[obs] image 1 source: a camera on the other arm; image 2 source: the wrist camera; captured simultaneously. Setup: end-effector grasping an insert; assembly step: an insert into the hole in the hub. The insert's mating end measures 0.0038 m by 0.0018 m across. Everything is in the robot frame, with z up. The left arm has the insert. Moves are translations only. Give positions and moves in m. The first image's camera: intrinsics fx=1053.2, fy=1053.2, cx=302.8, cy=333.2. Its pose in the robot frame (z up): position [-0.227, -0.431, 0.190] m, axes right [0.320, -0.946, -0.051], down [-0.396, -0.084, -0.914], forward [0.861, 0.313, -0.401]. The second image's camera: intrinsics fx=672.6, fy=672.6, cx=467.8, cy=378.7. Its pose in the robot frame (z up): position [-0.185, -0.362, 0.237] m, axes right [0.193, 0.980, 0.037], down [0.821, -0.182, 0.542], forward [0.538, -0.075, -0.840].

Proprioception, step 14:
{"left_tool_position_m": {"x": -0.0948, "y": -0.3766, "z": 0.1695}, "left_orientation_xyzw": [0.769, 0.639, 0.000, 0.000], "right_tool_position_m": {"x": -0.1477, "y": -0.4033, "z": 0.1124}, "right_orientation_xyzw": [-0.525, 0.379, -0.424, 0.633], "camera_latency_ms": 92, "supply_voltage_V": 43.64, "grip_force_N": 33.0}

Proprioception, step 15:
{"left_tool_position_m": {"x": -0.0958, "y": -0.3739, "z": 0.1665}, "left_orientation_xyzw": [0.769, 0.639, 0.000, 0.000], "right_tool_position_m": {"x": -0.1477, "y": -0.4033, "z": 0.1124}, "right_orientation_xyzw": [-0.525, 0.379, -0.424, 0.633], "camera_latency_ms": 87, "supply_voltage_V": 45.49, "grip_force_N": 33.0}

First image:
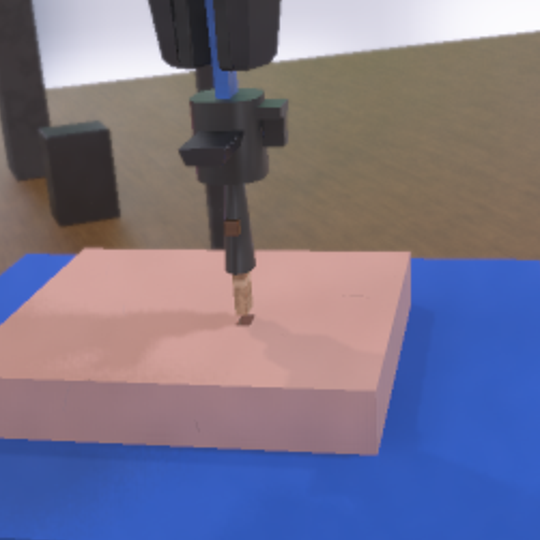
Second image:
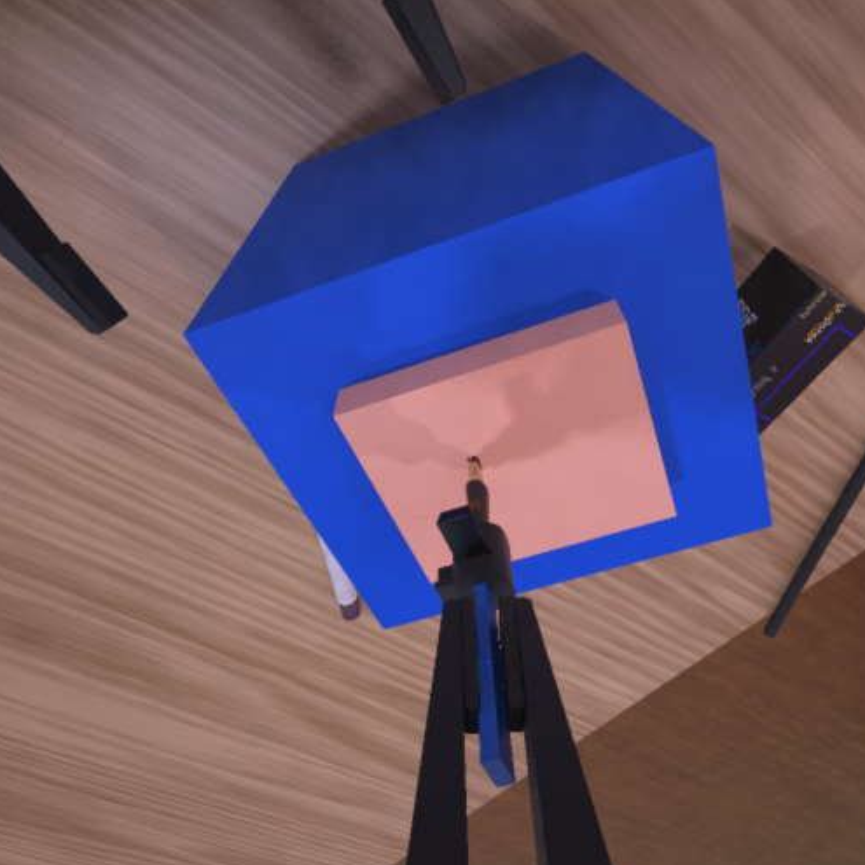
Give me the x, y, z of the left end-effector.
{"x": -0.0958, "y": -0.3739, "z": 0.1665}
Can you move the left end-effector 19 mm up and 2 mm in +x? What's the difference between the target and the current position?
{"x": 0.0020, "y": 0.0000, "z": 0.0190}
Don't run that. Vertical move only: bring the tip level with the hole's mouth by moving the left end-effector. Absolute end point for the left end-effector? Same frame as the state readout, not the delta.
{"x": -0.0958, "y": -0.3739, "z": 0.1651}
